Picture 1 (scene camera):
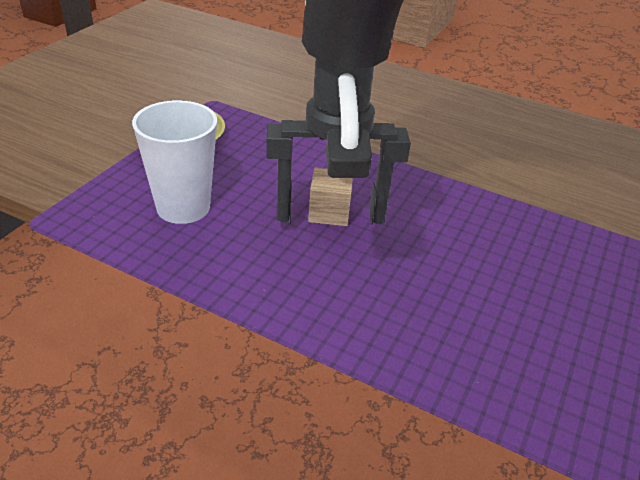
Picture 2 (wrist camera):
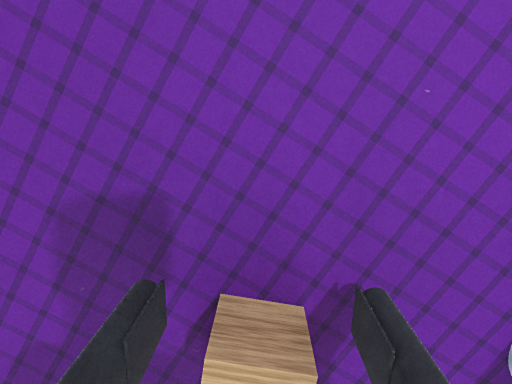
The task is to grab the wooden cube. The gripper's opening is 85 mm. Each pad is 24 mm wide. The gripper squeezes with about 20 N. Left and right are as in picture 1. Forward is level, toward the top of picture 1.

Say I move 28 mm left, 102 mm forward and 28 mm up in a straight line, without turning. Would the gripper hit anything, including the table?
No
